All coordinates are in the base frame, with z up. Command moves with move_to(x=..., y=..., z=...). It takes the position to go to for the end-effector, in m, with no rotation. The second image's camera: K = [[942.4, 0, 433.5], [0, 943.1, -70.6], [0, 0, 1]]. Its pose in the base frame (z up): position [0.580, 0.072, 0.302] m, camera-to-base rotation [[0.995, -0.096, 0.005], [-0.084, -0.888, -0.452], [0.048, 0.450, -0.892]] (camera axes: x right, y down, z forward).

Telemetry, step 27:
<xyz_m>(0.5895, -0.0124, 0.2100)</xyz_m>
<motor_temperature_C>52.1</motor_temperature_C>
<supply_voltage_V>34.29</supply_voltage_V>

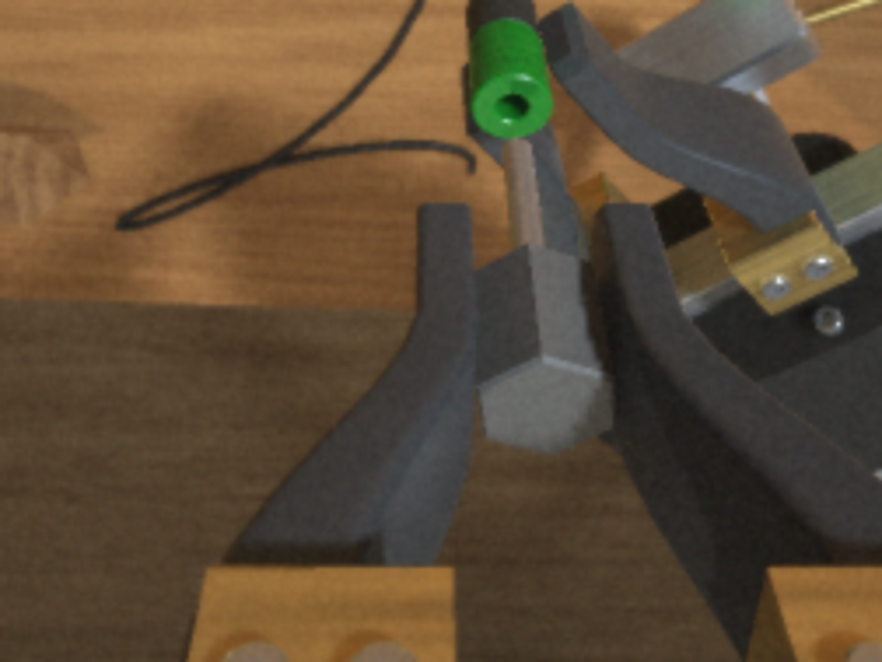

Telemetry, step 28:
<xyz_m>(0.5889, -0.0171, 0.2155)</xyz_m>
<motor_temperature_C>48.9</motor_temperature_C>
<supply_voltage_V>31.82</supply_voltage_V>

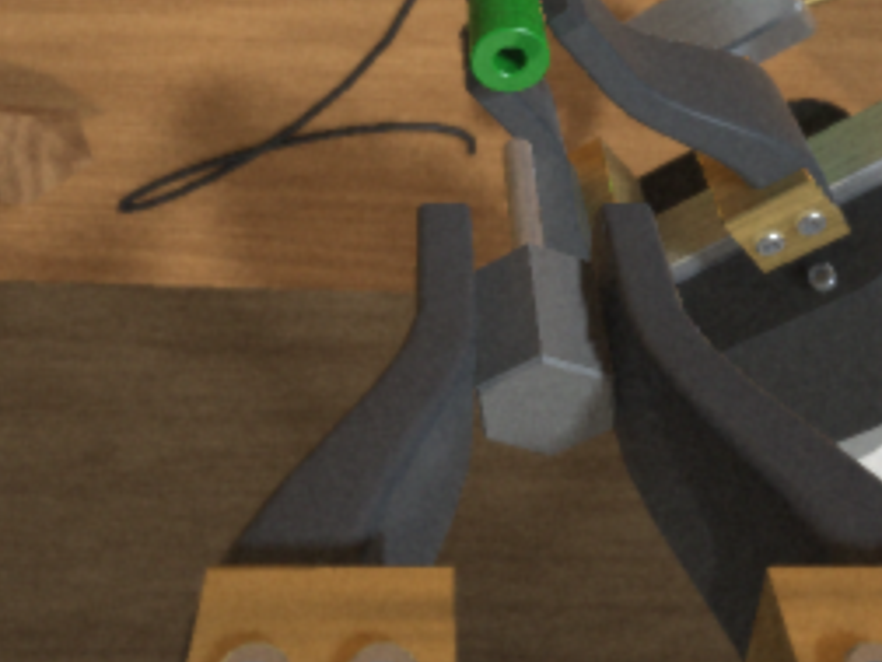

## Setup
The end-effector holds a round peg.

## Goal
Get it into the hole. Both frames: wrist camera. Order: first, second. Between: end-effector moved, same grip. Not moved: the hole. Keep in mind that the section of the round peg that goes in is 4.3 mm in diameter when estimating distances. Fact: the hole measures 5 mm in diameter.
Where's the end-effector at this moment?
(0.5889, -0.0171, 0.2155)

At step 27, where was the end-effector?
(0.5895, -0.0124, 0.2100)
